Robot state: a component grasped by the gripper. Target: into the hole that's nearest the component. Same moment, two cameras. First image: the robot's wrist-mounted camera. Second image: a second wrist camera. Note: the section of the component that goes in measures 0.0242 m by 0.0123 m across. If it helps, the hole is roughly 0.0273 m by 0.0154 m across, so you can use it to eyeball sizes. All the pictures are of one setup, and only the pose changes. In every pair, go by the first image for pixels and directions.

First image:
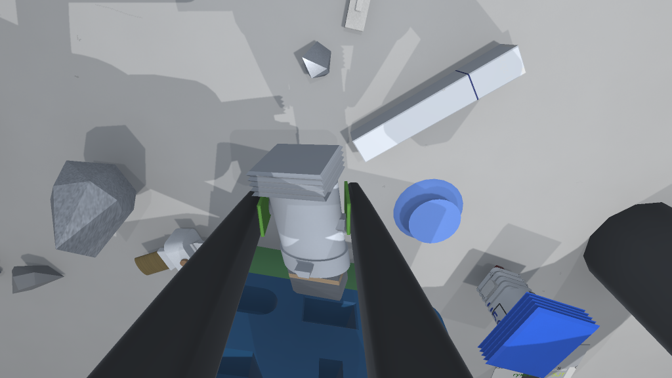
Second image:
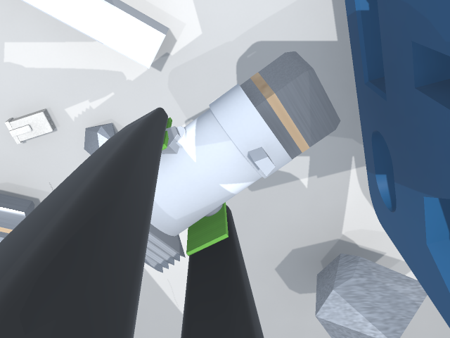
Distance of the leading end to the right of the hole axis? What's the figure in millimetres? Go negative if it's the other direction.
-7.9
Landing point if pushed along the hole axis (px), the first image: (314, 310)

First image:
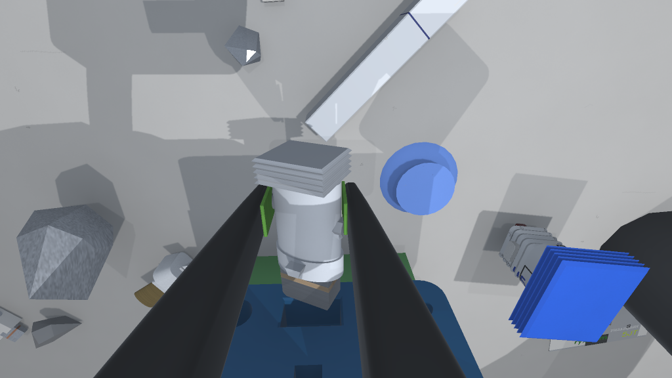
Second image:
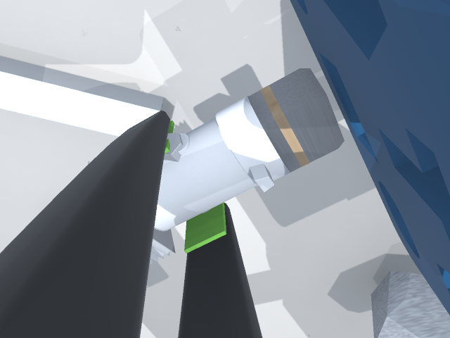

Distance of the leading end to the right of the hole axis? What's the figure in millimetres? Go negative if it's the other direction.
+0.6
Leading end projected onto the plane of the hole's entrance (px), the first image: (312, 300)

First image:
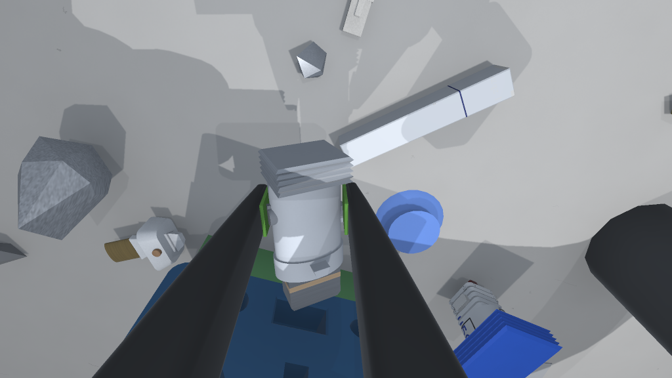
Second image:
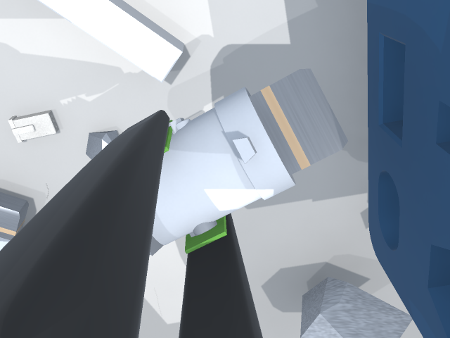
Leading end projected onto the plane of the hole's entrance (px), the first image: (300, 321)

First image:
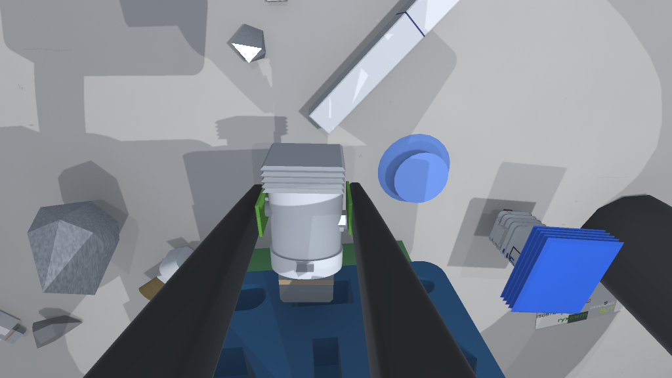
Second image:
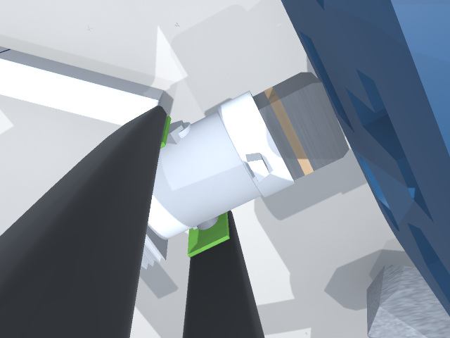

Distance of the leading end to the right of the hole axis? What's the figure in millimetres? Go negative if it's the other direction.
-7.4
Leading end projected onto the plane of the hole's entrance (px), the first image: (307, 297)
